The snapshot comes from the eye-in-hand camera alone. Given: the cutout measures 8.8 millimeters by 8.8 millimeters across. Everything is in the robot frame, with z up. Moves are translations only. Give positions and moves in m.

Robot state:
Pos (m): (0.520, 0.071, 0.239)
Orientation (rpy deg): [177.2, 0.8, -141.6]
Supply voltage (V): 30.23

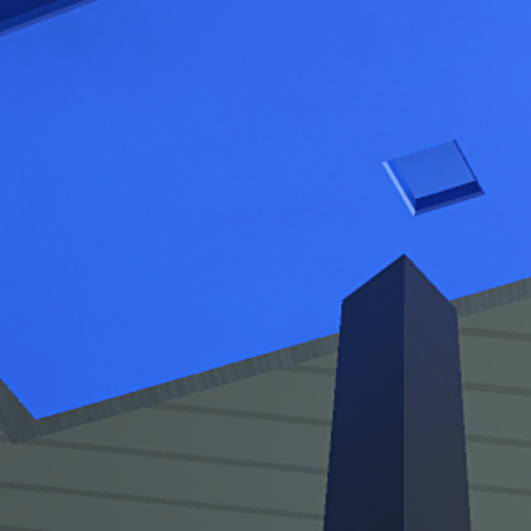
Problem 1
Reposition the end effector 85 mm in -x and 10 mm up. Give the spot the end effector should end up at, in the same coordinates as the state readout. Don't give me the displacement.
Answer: (0.435, 0.071, 0.249)
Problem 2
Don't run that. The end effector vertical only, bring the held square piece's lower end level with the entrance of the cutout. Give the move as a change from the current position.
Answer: (0.000, 0.000, -0.029)
